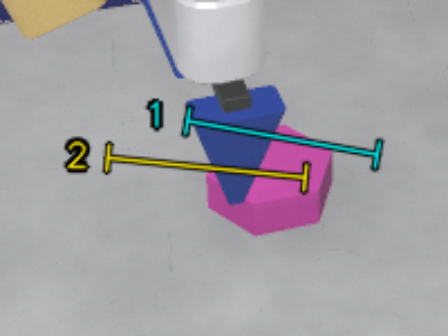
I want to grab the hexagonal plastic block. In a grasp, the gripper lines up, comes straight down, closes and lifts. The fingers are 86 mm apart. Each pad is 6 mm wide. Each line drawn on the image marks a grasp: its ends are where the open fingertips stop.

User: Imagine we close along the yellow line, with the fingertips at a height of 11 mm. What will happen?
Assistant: A finger hits the hexagonal plastic block on the way in.
